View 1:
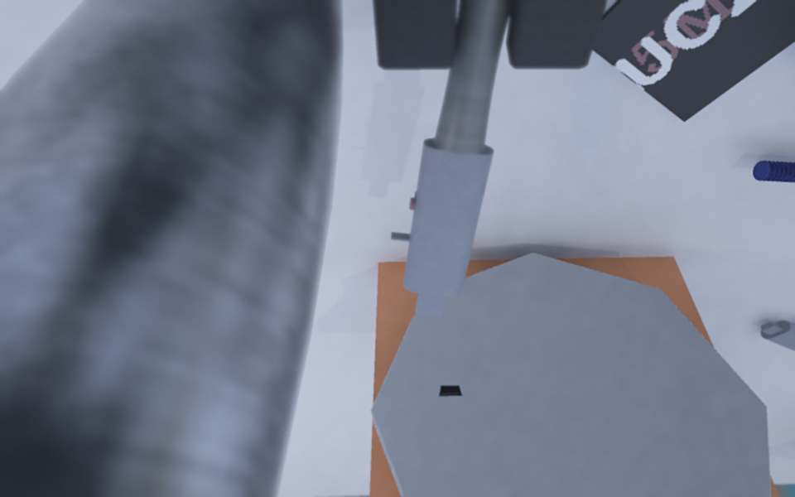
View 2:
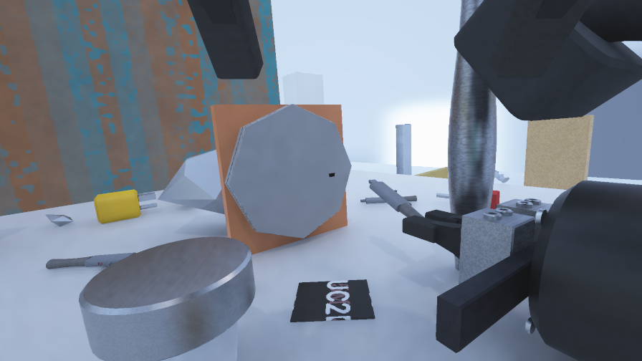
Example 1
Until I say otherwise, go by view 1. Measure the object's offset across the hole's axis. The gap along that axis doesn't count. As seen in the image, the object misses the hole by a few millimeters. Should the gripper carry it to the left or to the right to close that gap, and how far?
To the right, 6 mm
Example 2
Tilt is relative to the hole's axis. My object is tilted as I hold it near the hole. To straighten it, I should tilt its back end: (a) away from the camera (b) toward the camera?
b
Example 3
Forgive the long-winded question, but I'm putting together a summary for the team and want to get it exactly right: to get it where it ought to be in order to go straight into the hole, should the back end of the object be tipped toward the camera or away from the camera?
Toward
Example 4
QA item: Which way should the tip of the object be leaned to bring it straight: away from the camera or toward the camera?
The tip should be leaned 19.9° away from the camera.
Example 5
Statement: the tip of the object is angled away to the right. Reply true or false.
false
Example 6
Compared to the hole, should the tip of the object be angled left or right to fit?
Right.
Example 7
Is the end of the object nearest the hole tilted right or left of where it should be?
left
